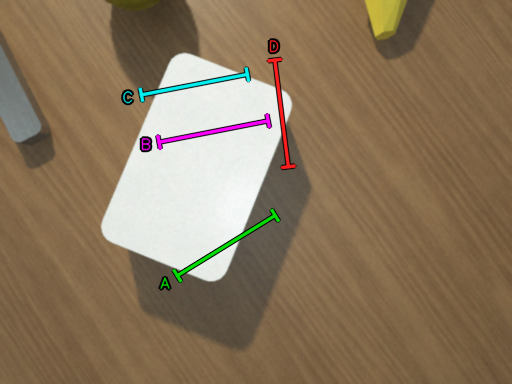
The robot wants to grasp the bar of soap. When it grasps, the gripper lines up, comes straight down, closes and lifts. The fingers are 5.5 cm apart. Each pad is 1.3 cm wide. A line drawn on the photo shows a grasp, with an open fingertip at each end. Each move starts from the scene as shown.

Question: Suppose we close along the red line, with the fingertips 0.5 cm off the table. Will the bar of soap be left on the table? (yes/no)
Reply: yes

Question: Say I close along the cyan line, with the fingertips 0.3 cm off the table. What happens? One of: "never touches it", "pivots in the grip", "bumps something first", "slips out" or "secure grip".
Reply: slips out
